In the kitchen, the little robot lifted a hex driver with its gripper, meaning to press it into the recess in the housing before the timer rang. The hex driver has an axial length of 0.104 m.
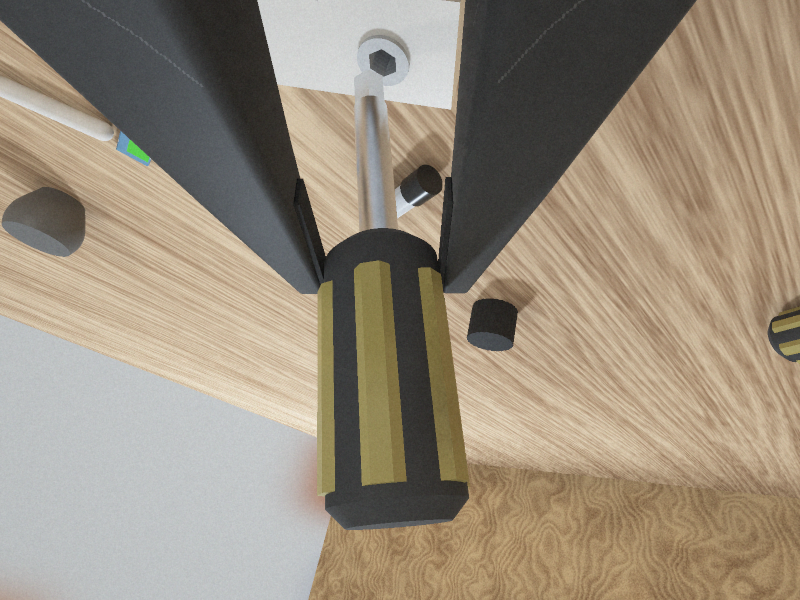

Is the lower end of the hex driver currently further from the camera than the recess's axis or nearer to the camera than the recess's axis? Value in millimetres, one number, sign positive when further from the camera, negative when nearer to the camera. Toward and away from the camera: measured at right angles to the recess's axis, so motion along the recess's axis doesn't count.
-3.0
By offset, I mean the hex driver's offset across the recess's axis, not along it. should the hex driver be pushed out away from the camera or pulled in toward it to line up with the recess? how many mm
pushed out away from the camera, 3.0 mm
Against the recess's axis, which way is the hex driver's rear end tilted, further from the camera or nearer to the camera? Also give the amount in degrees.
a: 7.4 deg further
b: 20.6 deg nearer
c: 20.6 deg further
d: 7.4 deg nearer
d
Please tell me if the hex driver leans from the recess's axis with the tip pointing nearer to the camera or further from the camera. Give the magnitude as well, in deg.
further, 7.4 deg
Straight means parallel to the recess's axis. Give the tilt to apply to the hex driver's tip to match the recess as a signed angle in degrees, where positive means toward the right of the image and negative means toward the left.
+15.9°
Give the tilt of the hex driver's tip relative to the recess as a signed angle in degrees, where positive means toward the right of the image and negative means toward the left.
-15.9°
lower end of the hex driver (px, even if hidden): [368, 82]
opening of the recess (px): [382, 63]
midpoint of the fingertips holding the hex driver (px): [383, 284]
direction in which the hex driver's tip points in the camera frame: [-0.08, -0.88, 0.46]
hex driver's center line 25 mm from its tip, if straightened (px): [341, 154]
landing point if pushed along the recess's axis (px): [379, 51]
